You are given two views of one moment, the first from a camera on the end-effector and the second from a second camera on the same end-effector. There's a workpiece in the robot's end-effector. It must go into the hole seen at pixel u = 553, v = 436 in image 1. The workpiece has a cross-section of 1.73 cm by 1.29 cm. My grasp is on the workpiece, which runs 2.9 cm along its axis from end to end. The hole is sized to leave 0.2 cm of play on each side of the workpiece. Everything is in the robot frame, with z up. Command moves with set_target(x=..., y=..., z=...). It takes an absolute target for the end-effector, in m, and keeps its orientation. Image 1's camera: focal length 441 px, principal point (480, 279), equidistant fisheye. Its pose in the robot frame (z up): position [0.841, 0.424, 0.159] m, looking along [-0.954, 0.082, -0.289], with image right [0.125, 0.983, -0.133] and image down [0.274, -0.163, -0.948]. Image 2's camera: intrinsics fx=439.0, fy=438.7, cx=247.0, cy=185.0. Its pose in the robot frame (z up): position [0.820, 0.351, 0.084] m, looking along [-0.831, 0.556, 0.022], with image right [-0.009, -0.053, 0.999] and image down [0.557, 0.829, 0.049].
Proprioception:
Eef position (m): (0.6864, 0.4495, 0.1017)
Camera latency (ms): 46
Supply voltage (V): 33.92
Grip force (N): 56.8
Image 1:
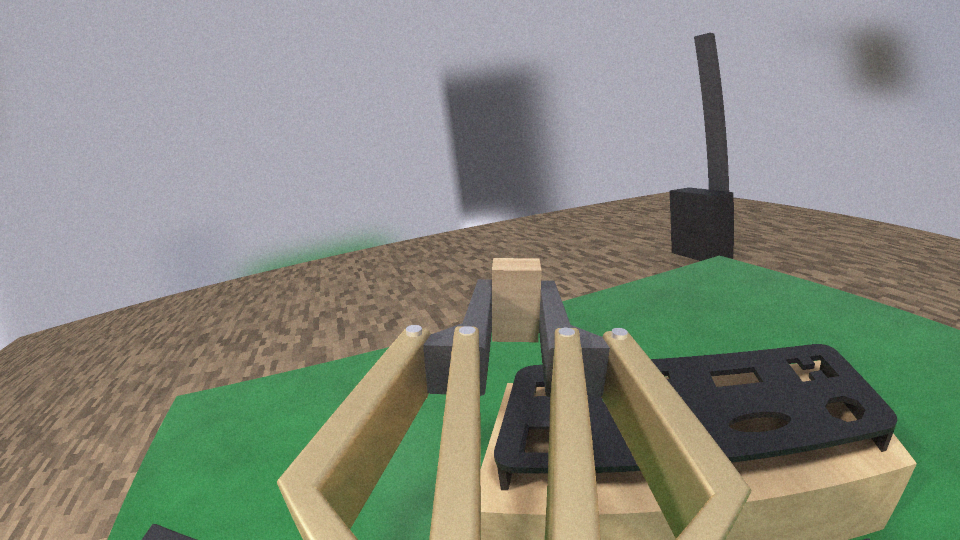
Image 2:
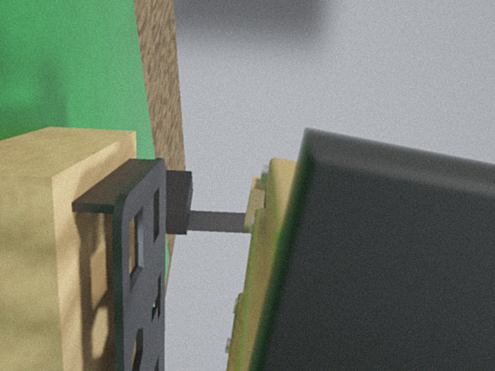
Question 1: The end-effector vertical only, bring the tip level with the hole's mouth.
set_target(x=0.6864, y=0.4495, z=0.0637)
